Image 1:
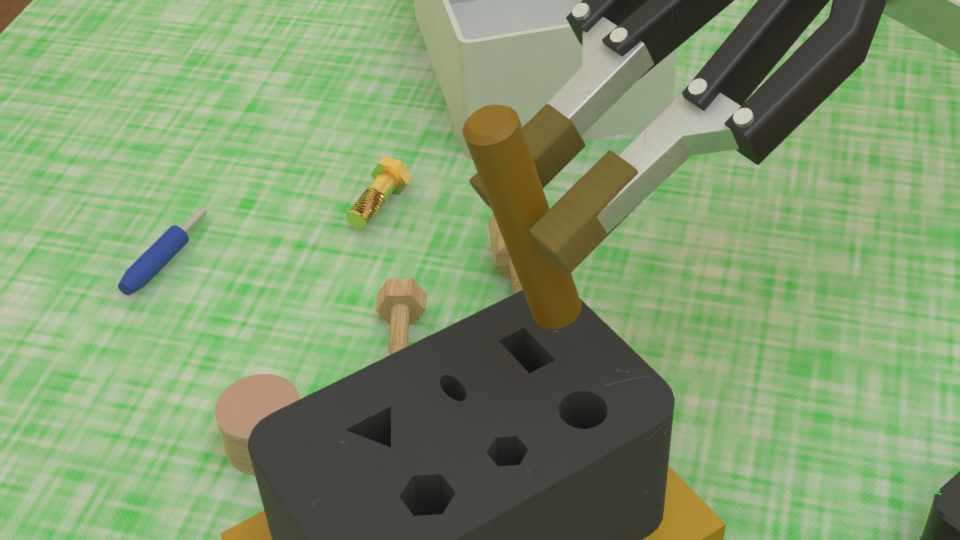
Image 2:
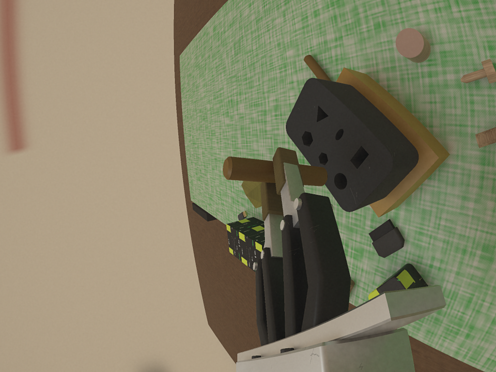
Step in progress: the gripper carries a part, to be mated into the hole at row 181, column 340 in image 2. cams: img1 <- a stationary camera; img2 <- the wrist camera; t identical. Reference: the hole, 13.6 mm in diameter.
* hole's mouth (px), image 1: (583, 409)
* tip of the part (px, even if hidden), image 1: (558, 313)
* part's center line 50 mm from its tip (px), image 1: (511, 182)
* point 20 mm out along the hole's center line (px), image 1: (584, 360)
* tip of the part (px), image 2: (322, 176)
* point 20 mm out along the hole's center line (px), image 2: (324, 185)
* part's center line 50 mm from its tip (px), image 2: (258, 170)
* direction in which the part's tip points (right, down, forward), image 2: [0.91, 0.05, 0.40]
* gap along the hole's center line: 29 mm
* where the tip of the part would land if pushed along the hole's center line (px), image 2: (347, 171)
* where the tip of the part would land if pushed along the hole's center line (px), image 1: (558, 385)

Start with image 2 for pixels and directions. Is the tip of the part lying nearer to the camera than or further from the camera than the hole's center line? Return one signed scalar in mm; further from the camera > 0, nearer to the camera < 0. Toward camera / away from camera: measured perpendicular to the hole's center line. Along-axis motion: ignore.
-9

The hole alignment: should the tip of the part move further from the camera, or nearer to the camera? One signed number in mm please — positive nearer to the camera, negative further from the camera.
-9

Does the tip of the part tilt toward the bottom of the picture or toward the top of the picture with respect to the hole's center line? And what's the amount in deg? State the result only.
down, 13.3 degrees

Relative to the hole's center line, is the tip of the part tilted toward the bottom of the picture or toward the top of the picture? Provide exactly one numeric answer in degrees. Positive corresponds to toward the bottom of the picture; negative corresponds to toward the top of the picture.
13.3

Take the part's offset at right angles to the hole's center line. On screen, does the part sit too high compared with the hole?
Yes

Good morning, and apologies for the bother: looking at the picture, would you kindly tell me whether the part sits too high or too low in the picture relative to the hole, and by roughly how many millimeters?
Too high, by 6 mm

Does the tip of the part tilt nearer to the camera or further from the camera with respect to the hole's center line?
nearer

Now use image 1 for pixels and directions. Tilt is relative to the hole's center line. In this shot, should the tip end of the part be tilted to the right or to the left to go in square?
It should be tilted to the left.

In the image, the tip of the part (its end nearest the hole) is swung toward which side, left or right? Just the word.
right

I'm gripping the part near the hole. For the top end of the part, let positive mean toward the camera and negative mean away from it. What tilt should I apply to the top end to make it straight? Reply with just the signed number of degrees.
-5.2

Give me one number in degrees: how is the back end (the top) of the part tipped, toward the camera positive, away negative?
+5.2°
